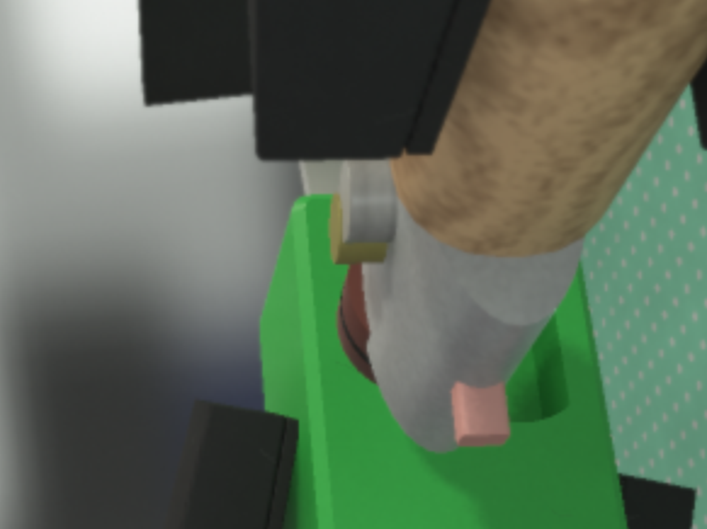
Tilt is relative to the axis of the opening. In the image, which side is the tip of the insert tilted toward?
Right
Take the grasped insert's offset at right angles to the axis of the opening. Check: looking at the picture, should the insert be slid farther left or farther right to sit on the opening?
Farther right
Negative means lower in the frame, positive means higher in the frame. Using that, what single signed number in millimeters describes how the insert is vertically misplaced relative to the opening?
-4.0 mm
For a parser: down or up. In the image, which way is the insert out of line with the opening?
down
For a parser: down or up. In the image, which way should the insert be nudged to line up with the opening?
up
